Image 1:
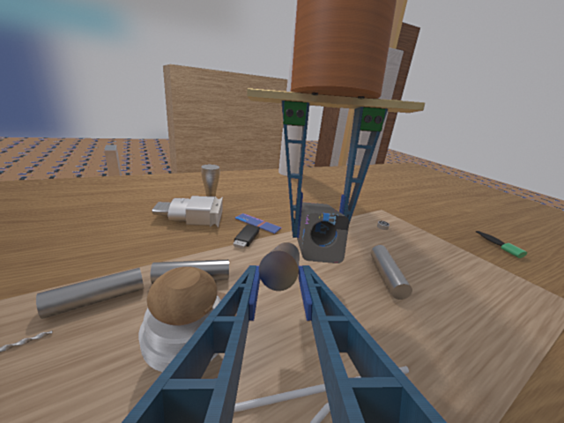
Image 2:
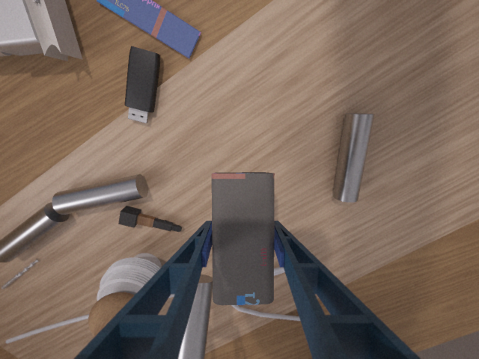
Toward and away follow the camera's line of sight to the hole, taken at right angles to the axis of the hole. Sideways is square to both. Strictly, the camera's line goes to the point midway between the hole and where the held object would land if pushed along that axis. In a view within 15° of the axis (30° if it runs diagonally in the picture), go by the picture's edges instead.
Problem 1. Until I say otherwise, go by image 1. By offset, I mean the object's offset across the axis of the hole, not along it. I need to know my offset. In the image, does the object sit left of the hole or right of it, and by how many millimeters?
Left of it, 33 mm

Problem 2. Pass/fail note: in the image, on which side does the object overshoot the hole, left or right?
Left

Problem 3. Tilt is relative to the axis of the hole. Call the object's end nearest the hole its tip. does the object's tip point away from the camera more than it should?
yes

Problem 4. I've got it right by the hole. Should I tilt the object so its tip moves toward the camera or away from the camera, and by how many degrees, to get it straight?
Tip toward the camera, 13°

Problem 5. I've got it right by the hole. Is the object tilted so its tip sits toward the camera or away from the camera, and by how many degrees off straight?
Tip away from the camera, 13°

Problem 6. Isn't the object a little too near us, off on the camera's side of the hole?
No

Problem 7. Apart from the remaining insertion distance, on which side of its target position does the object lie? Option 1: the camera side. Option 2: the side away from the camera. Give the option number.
2
